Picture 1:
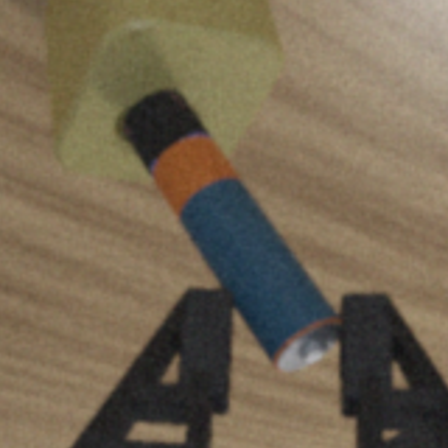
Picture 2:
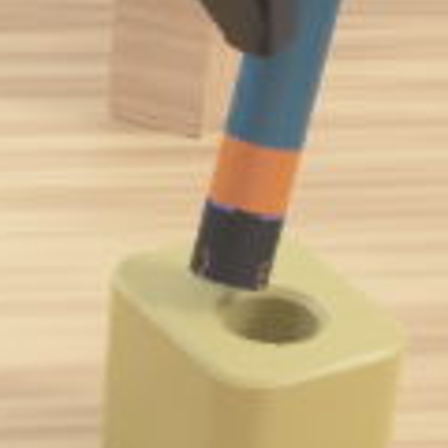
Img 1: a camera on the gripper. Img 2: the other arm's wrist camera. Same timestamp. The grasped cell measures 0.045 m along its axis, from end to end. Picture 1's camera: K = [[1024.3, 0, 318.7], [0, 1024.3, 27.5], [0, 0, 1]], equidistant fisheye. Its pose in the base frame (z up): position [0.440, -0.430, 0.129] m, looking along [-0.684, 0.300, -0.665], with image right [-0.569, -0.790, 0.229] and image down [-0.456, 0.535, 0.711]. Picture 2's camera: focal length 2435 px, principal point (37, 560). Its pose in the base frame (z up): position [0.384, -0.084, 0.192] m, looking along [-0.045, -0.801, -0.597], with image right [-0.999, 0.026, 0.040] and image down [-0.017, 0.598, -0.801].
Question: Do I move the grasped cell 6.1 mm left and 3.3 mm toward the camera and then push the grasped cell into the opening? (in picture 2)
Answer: Not yet. That move goes the wrong way. Tilt the grasped cell's tail end 8 deg left and 17 deg toward the camera, pivoting on its tip. Shift the grasped cell 6.1 mm right and 3.3 mm toward the camera. Then slide it straight in.
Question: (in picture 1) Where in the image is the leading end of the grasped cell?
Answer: (153, 114)
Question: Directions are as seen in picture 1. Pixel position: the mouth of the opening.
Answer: (156, 129)
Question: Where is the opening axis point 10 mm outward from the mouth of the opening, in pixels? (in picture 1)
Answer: (165, 181)
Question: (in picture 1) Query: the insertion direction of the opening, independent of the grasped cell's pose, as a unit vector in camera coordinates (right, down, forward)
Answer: [-0.23, -0.71, 0.66]
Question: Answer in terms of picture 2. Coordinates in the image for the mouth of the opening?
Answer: (271, 314)
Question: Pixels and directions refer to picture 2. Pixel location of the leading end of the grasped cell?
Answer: (227, 279)
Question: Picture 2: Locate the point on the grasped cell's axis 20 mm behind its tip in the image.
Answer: (265, 129)
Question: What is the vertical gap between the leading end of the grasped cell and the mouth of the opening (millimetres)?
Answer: 2.7
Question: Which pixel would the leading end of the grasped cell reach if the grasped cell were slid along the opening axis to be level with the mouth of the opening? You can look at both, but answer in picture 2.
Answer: (225, 297)
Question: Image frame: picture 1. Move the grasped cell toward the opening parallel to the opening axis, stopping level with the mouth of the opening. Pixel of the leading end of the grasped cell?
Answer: (151, 100)
